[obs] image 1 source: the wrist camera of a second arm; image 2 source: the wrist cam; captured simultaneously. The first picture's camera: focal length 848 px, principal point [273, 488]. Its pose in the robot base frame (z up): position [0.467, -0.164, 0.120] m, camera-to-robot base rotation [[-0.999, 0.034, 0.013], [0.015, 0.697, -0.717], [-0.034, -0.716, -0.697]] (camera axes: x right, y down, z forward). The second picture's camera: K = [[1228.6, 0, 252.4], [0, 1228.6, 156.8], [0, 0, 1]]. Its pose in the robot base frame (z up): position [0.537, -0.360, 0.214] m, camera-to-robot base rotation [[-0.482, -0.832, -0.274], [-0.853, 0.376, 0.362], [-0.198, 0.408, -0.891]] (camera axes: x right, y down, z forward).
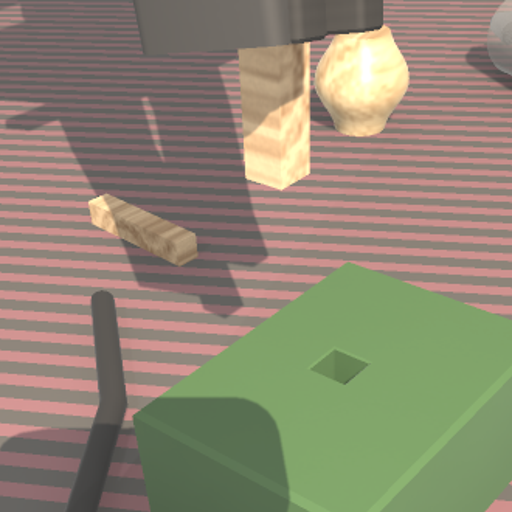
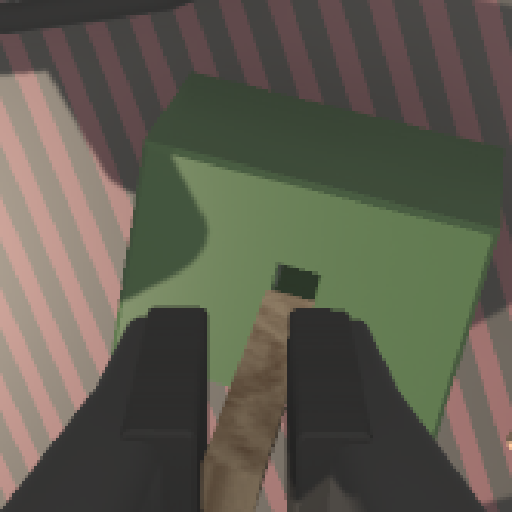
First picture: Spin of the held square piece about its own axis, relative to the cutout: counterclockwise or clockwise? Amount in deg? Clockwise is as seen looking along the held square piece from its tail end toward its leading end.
0.0°
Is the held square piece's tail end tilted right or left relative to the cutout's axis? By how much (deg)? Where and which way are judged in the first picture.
0.0°
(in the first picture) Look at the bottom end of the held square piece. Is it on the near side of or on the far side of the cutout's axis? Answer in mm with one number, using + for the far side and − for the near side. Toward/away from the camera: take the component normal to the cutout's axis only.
9.0
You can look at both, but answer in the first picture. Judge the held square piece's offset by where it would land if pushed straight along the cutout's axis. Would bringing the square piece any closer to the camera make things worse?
No
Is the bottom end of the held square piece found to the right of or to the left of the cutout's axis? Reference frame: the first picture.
left
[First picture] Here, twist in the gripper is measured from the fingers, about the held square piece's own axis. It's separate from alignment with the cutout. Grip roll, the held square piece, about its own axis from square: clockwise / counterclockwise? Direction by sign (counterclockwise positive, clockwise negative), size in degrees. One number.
-9.4
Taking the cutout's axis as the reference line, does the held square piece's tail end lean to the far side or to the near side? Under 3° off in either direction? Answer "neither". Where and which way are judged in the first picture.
neither
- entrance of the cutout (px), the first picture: [339, 365]
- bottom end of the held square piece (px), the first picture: [277, 175]
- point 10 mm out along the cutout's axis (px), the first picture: [340, 314]
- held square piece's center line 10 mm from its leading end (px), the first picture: [275, 109]
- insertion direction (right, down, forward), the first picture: [0.03, 0.72, 0.70]
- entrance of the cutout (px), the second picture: [294, 288]
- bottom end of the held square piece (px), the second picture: [286, 315]
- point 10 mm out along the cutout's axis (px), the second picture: [284, 318]
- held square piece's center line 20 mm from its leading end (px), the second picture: [259, 395]
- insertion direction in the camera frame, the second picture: [0.20, -0.41, 0.89]
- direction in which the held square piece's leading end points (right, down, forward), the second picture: [0.20, -0.41, 0.89]
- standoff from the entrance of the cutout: 29.4 mm
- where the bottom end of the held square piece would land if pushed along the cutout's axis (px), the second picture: [316, 222]
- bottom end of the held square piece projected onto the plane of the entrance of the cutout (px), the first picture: [282, 335]
